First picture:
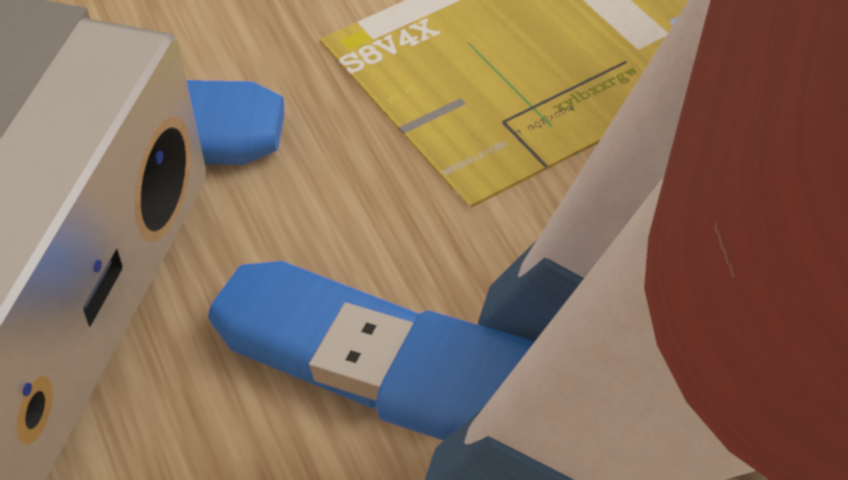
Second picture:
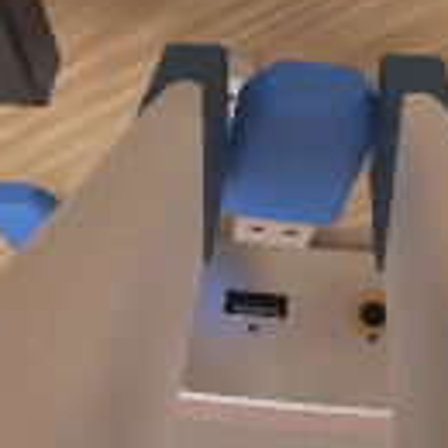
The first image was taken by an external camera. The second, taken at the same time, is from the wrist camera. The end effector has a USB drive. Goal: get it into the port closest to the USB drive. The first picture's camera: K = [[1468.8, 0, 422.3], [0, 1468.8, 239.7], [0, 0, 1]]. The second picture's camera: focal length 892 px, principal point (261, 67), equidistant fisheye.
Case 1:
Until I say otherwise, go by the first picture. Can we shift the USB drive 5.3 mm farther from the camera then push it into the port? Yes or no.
No. Tilt the USB drive's rear end 4.1 deg up in the image and 7.5 deg farther from the camera, pivoting on its tip. Twist it 2.2 deg clockwise, as seen from its rear end. Then make that move, and slide it straight in.
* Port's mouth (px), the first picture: (103, 287)
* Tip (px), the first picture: (328, 340)
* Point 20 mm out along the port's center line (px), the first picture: (221, 314)
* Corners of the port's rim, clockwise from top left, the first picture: (117, 246), (123, 267), (89, 329), (82, 308)
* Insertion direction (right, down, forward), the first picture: [-0.96, -0.20, 0.21]
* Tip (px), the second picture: (270, 232)
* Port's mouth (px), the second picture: (256, 303)
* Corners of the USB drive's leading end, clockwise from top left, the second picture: (235, 215), (308, 223), (306, 249), (232, 240)
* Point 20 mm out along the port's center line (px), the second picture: (255, 260)
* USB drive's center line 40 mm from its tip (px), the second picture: (312, 102)
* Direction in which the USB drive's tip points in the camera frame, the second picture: [-0.12, 0.56, 0.82]
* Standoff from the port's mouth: 39.0 mm
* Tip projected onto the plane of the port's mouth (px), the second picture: (270, 324)
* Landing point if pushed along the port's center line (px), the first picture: (89, 286)

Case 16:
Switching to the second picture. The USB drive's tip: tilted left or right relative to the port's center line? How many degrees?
Left, 7.1 deg
